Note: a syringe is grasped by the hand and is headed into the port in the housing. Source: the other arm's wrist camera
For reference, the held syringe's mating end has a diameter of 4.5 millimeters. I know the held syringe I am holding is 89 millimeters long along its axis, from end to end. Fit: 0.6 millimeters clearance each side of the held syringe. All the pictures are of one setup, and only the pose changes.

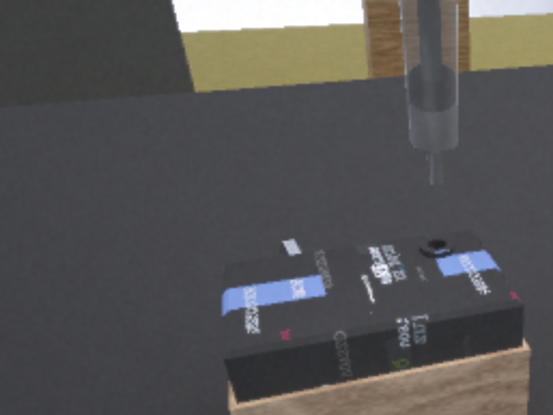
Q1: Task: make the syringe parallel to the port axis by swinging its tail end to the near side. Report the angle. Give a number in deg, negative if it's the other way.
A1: -18
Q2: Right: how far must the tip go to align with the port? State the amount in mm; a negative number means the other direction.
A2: -1
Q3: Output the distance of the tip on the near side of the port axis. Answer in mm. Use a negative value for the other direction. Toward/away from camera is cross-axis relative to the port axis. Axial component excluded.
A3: -3
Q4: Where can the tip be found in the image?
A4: [436, 181]
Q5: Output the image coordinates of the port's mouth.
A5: [437, 244]

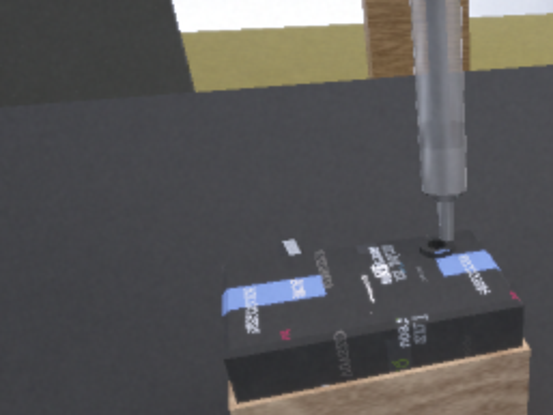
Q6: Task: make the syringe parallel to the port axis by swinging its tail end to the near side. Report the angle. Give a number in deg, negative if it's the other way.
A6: 11
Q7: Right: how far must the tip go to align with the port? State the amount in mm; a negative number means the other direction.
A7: -3
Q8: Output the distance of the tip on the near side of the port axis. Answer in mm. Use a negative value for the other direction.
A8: 0
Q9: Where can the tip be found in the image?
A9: [447, 239]
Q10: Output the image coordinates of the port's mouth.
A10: [437, 244]

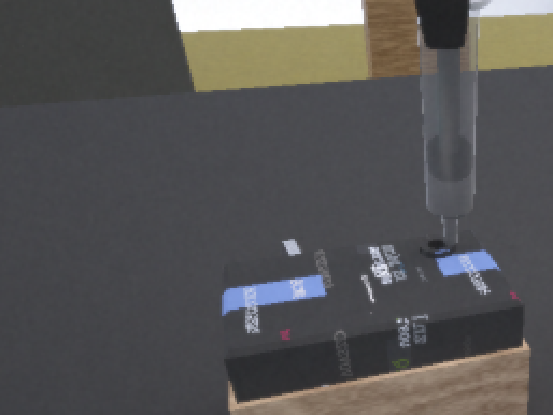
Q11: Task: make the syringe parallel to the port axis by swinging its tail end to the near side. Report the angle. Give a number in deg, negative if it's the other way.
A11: -17
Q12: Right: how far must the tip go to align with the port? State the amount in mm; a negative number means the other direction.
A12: -4
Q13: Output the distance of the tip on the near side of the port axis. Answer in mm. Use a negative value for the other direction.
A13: 3
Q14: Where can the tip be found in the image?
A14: [450, 241]
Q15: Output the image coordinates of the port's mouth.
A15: [437, 244]

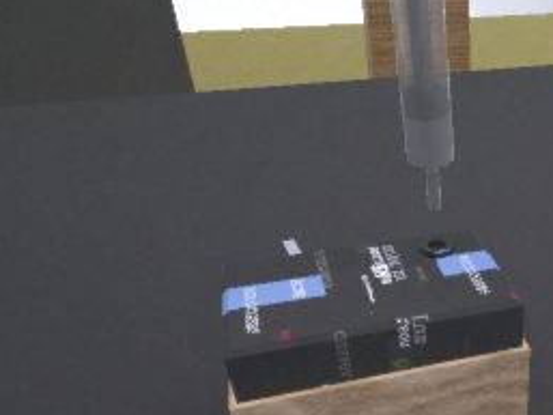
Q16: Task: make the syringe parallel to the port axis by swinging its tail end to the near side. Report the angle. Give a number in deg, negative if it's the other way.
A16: 0
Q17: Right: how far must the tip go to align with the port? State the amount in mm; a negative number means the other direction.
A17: 0
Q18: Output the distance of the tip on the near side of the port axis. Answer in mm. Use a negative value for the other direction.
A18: 0
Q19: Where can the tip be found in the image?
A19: [434, 208]
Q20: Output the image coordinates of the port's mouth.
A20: [437, 244]

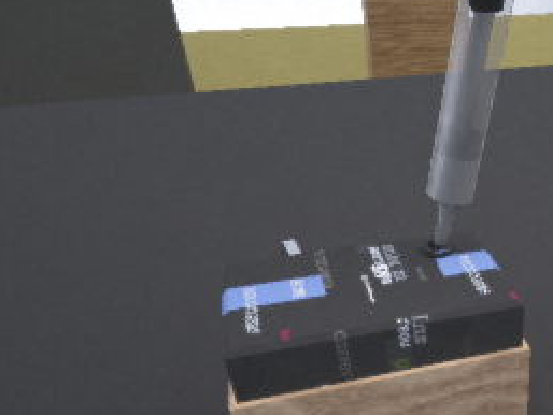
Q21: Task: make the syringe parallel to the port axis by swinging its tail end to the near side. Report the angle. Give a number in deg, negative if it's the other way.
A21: 3
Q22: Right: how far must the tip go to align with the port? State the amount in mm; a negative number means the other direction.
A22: -1
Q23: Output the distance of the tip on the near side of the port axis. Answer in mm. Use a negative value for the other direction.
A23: 3
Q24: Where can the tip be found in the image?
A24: [440, 243]
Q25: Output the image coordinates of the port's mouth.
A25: [437, 244]

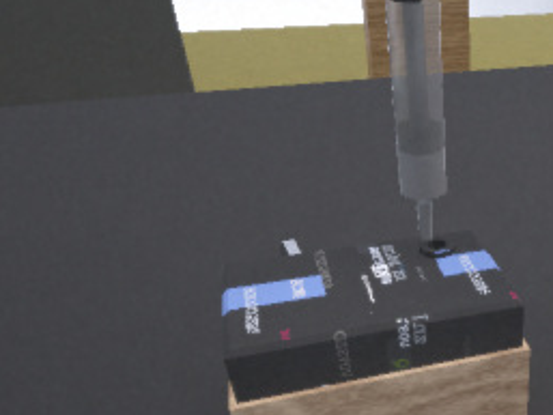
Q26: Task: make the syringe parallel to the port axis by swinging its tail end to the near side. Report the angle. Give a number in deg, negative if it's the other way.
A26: 0
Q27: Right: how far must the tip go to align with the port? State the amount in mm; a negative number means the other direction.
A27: 3
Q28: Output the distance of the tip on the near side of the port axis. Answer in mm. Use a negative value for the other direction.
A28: 0
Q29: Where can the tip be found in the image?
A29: [426, 237]
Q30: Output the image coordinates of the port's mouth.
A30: [437, 244]

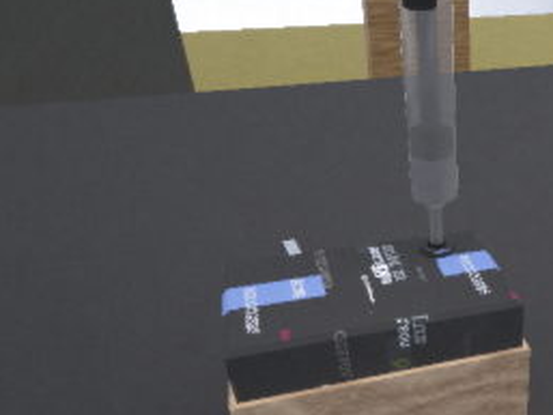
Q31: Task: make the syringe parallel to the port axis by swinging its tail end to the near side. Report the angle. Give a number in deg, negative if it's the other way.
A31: 0
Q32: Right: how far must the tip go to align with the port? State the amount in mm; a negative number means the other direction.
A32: 0
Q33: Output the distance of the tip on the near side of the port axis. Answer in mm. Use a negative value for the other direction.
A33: 0
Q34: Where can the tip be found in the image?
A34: [436, 241]
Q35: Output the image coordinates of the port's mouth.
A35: [437, 244]

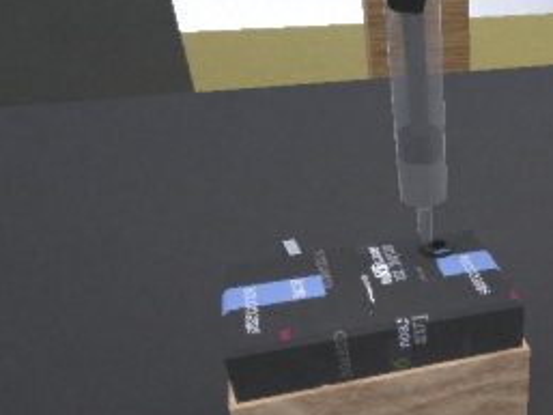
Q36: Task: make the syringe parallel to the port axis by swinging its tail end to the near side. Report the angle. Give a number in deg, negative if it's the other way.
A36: -5
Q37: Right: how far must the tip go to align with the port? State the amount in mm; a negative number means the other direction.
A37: 3
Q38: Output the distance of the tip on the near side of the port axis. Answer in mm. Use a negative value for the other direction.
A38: 1
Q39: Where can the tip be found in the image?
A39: [426, 240]
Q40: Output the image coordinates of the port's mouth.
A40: [437, 244]
